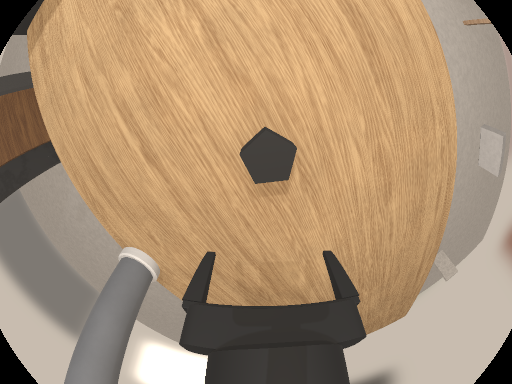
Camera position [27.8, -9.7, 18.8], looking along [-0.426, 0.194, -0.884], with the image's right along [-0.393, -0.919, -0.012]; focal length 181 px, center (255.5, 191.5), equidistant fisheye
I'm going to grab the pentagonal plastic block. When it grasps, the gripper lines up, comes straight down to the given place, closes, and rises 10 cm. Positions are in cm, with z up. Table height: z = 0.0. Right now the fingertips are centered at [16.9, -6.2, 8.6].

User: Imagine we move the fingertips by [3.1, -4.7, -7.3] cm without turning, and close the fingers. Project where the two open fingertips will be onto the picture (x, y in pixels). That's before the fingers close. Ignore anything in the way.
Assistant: [253, 169] and [336, 170]

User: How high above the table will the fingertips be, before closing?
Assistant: 1.2 cm

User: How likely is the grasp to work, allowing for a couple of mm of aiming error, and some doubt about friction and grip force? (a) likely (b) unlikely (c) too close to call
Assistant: b
